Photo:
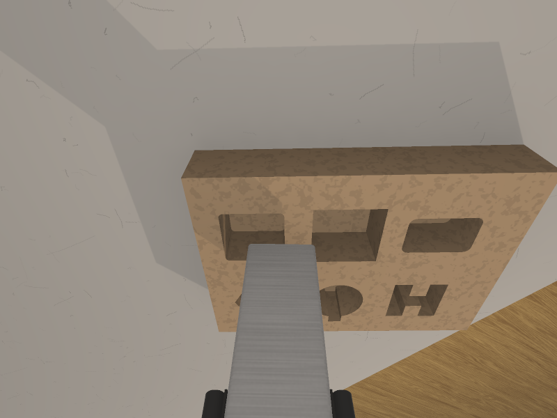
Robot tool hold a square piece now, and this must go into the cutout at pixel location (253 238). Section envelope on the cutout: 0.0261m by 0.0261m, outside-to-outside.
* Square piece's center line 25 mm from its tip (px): [280, 321]
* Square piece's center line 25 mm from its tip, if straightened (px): [281, 321]
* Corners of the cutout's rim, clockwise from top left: [217, 214], [284, 213], [284, 260], [225, 260]

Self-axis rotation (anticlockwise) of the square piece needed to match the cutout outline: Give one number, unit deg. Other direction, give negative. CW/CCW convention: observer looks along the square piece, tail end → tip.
1
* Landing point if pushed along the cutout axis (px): [281, 252]

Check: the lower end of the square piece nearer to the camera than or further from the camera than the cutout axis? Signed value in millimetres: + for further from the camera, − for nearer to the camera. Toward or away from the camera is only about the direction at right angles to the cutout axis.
7.2

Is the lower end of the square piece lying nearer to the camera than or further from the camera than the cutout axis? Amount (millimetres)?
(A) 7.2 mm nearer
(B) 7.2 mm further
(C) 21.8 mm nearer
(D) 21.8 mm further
B
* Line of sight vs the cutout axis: 43°

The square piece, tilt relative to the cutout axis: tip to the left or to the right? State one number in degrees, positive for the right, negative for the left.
1

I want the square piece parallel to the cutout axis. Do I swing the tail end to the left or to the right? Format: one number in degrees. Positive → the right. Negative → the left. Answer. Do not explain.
1
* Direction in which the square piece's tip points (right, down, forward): [0.02, -0.60, 0.80]
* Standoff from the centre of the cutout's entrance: 8.7 mm
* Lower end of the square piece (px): [281, 267]
